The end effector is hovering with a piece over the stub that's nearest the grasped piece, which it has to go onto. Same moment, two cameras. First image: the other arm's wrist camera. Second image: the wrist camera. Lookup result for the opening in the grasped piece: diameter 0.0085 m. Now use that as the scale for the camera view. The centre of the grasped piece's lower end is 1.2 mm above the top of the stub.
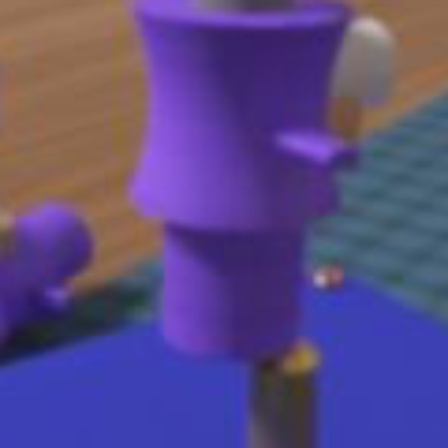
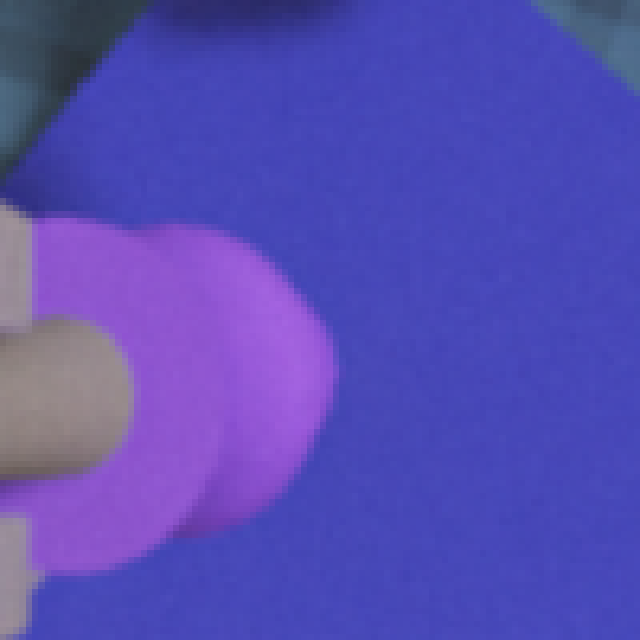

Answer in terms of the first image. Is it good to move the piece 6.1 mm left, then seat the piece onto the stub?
Not yet. That move goes the wrong way. Tilt the piece's back end 2.3° left and 4.8° closer to the camera, pivoting on its leading end. Shift the piece 6.1 mm right. Then slide it straight on.
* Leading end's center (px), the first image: [231, 335]
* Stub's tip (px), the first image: [284, 345]
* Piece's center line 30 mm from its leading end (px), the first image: [240, 73]
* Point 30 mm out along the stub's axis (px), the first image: [286, 91]
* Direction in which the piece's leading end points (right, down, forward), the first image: [-0.03, 0.91, 0.40]
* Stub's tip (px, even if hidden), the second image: [179, 387]
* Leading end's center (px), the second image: [243, 372]
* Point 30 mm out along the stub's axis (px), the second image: [35, 369]
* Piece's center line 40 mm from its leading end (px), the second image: [40, 398]
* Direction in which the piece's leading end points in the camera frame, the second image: [0.25, -0.10, 0.96]
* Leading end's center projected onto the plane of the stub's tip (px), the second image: [247, 373]
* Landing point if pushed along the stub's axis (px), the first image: [231, 344]
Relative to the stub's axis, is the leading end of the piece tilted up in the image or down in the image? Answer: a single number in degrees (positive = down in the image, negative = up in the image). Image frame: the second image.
-5.3
